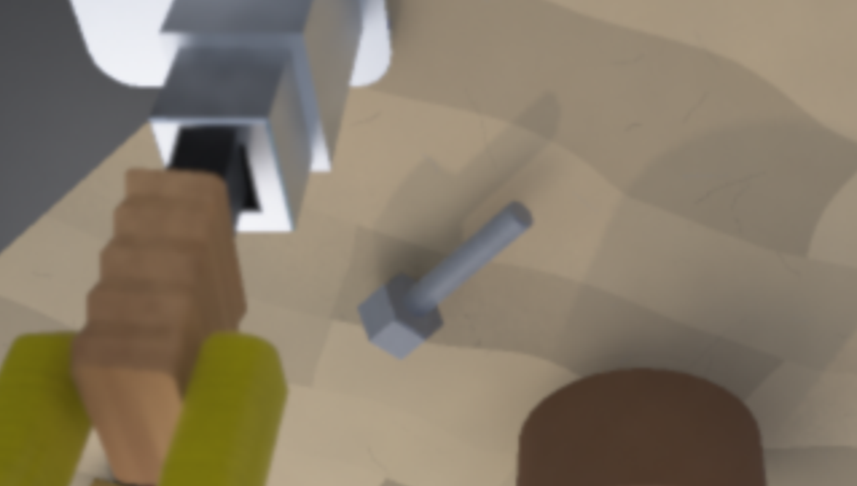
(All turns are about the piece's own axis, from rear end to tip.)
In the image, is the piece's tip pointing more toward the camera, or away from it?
away
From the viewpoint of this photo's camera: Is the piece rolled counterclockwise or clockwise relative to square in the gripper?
clockwise
